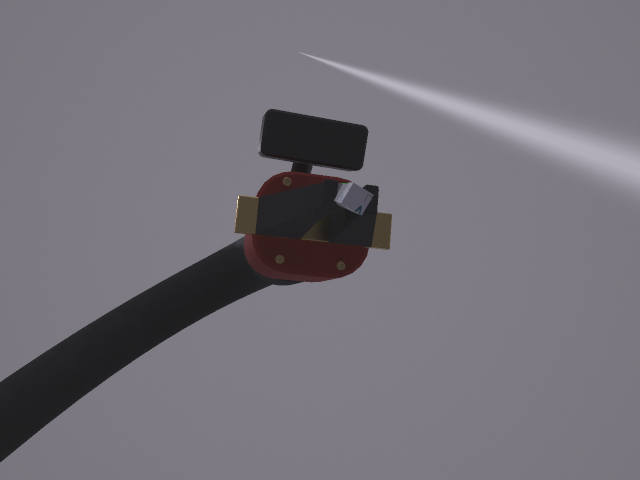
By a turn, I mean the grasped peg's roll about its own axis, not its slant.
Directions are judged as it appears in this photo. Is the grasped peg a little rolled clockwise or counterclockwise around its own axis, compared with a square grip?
clockwise

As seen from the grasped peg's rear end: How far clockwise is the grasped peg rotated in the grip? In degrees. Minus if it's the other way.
-23

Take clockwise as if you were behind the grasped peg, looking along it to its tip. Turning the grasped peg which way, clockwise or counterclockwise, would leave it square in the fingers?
clockwise
